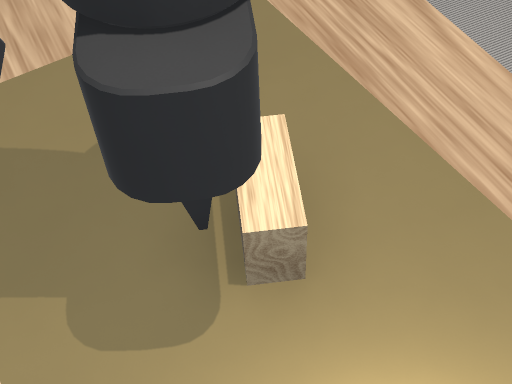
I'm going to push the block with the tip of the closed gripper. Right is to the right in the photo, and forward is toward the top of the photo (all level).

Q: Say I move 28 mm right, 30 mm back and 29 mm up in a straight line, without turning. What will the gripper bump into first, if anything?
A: The block
